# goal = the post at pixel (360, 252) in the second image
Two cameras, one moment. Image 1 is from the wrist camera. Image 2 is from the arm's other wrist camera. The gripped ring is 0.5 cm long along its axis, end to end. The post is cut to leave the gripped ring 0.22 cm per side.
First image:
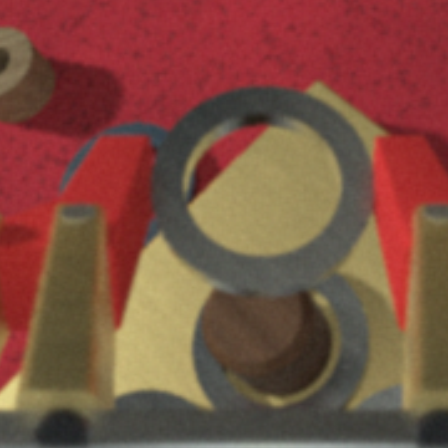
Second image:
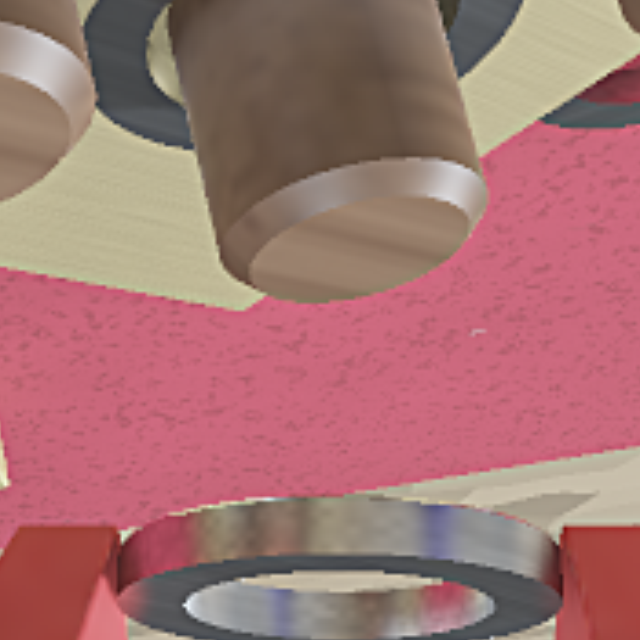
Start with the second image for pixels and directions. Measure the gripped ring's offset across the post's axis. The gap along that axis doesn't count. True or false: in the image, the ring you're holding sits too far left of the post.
True

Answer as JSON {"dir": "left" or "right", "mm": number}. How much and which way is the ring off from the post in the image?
{"dir": "left", "mm": 8}

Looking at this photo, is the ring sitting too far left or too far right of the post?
It's sitting too far left.

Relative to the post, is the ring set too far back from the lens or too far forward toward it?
Too far back from the lens, 15 mm.

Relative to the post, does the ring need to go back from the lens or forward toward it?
Forward toward the lens, 15 mm.

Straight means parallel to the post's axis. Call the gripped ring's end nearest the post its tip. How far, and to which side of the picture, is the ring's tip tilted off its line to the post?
13° to the right

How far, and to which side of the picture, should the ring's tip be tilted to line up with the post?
13° to the left
